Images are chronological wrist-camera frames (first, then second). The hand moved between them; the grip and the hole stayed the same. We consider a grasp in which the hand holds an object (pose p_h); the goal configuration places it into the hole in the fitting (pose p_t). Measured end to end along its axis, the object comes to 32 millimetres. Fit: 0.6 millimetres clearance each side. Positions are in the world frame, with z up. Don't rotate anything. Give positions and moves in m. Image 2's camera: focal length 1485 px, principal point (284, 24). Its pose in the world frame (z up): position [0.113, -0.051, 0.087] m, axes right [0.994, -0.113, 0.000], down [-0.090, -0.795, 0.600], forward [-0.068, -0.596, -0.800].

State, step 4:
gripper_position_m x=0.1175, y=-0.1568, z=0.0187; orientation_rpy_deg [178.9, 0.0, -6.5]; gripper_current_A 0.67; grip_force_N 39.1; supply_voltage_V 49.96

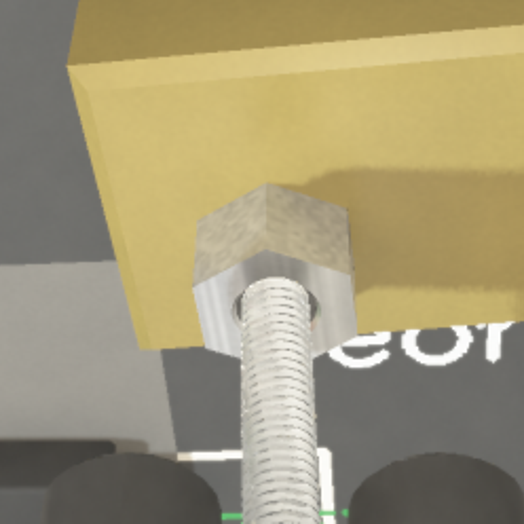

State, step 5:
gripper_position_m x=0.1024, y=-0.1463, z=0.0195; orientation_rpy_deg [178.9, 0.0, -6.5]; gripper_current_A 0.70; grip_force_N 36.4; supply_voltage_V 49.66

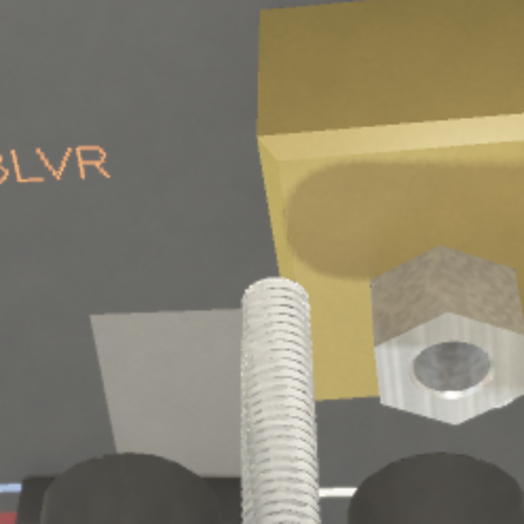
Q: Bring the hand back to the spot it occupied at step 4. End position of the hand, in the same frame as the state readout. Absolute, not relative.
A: x=0.1175, y=-0.1568, z=0.0187
